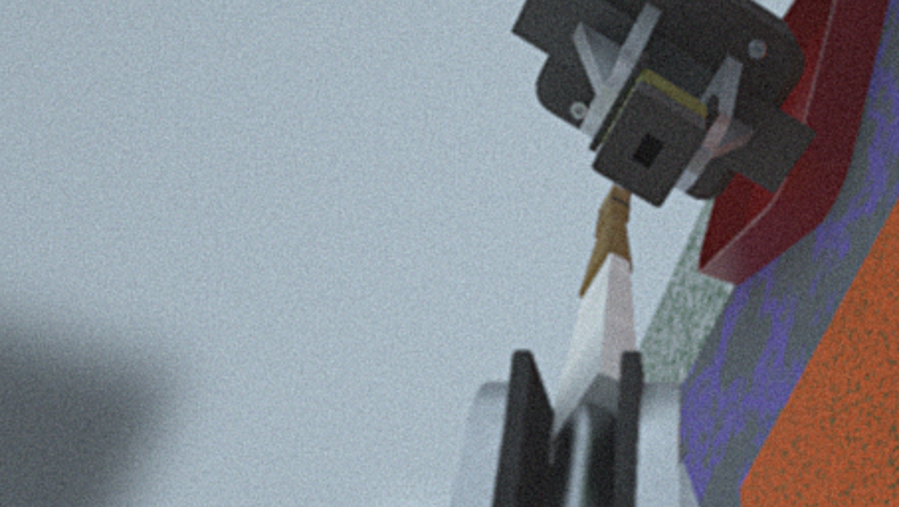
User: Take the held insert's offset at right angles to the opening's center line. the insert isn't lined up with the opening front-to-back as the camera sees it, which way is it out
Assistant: back, away from the camera

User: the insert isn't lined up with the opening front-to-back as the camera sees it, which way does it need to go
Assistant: forward, toward the camera

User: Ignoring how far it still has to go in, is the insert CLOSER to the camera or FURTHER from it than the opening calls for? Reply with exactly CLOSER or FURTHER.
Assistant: FURTHER

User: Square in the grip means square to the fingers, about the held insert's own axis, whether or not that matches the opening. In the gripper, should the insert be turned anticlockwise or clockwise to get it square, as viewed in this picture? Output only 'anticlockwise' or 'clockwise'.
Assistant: anticlockwise

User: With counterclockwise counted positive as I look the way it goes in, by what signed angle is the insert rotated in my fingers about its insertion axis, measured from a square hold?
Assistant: -31°

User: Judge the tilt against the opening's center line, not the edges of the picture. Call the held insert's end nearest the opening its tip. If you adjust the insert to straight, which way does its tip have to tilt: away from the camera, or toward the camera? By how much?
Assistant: Away from the camera, 2 degrees

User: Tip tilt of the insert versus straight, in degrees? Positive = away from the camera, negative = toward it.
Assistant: -2°

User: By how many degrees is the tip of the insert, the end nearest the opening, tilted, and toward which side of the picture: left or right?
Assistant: 4° to the left

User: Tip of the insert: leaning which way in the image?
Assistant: Left

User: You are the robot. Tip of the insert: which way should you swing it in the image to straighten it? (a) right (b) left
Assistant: a

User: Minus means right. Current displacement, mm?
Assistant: 3.2 mm

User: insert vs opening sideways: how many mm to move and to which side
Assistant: 3.2 mm, right

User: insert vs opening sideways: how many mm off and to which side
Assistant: 3.2 mm, left
